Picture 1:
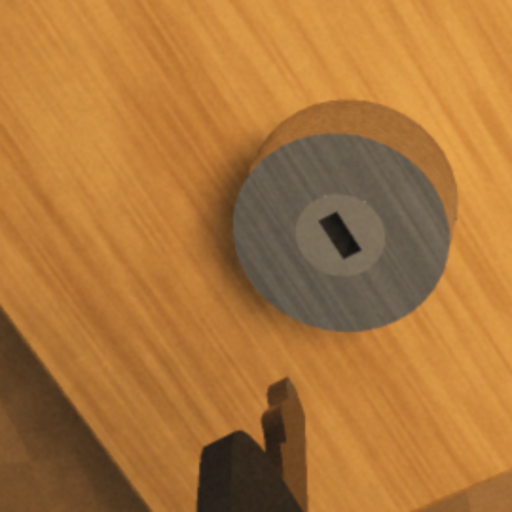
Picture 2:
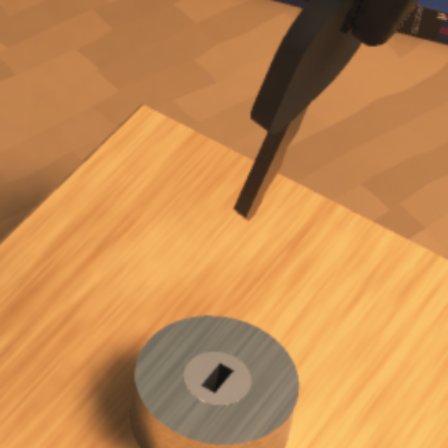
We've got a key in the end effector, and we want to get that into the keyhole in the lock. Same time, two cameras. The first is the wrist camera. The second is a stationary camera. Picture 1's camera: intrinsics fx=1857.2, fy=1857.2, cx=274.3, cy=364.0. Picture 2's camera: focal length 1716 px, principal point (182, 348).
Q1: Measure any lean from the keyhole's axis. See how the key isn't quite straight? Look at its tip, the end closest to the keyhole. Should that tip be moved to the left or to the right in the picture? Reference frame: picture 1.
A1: Right
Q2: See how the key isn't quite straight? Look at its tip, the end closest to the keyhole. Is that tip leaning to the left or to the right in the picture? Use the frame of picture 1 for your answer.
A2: Left
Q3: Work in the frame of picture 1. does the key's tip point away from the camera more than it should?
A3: yes
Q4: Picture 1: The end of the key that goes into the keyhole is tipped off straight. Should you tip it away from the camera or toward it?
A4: toward
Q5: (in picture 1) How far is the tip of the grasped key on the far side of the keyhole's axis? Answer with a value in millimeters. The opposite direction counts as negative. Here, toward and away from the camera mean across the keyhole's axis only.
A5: 0
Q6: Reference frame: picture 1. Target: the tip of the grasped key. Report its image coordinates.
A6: (282, 387)
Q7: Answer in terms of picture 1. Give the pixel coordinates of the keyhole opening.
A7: (340, 235)
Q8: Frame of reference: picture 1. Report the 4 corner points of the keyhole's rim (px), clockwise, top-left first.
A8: (318, 220), (336, 211), (362, 250), (343, 259)
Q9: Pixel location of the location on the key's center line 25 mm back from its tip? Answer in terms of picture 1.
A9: (283, 493)
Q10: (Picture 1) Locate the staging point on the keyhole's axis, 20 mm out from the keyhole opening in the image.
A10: (317, 304)
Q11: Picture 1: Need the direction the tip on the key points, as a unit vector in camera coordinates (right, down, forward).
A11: [0.00, -0.43, 0.90]
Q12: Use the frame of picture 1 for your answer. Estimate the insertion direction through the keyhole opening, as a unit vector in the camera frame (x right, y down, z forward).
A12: [0.17, -0.49, 0.86]
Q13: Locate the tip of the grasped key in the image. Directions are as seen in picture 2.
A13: (245, 214)
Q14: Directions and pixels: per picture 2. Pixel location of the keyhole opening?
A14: (217, 378)
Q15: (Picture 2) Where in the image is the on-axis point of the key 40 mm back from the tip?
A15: (322, 46)
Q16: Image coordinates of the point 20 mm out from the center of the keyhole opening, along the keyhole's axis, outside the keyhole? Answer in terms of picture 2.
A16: (231, 303)
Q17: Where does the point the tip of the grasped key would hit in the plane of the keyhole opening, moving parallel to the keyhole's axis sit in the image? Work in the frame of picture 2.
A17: (215, 374)
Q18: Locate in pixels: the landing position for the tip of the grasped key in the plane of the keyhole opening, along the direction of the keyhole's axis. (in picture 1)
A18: (334, 235)
